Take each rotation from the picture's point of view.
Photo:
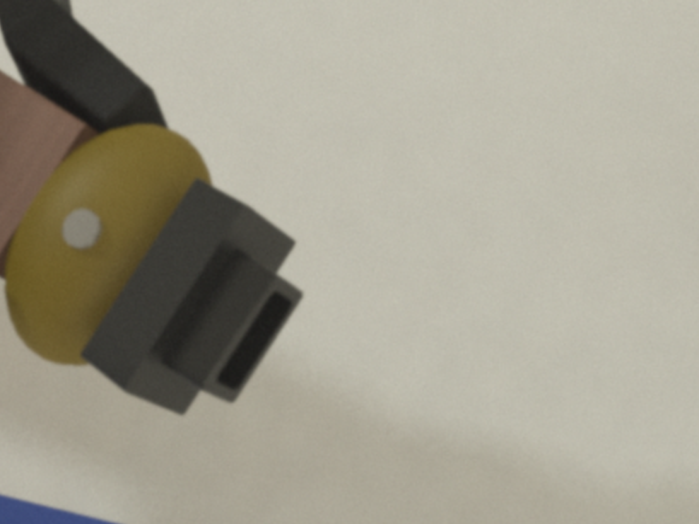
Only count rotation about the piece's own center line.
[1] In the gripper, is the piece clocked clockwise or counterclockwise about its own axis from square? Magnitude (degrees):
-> counterclockwise, 19 deg

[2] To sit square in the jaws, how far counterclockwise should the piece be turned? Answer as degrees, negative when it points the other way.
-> -19

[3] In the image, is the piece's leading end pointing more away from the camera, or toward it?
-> toward
